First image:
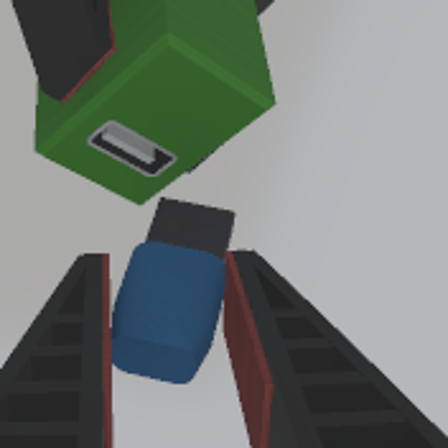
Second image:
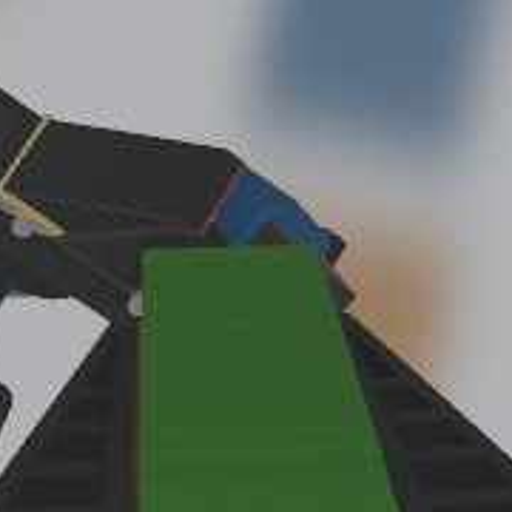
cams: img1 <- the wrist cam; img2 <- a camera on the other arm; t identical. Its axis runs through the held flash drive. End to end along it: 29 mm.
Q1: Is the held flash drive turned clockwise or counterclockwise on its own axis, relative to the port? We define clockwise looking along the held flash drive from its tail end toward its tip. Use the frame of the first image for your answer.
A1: counterclockwise

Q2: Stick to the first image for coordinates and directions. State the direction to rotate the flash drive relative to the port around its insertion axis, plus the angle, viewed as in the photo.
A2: clockwise, 40°

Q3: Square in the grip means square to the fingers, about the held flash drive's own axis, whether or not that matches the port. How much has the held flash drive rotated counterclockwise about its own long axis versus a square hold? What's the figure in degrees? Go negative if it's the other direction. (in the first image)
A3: -1

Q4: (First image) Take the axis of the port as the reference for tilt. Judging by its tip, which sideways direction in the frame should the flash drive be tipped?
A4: Left

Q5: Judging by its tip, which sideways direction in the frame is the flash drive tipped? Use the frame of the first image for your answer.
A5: Right

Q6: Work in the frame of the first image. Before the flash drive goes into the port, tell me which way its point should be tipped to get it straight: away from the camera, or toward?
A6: Toward

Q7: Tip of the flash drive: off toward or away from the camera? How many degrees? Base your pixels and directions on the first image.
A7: Away, 8°

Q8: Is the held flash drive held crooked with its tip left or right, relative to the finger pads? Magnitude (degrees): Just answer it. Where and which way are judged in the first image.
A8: right, 17°

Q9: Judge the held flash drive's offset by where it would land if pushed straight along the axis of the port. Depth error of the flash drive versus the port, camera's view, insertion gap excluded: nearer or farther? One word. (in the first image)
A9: farther

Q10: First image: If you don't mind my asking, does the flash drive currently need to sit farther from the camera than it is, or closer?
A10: closer
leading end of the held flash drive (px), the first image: (197, 213)
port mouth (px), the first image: (132, 149)
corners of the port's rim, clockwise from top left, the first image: (89, 141), (111, 122), (174, 158), (152, 175)
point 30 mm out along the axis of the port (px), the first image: (139, 318)
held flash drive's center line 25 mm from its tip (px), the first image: (159, 337)
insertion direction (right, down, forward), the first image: [-0.01, -0.82, 0.57]
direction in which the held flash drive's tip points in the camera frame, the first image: [0.28, -0.72, 0.63]
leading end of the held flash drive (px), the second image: (321, 291)
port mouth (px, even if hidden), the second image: (228, 316)
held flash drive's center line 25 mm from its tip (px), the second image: (253, 207)
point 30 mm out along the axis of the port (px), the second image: (215, 222)
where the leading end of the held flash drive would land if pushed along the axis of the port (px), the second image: (327, 311)
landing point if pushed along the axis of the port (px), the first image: (194, 185)
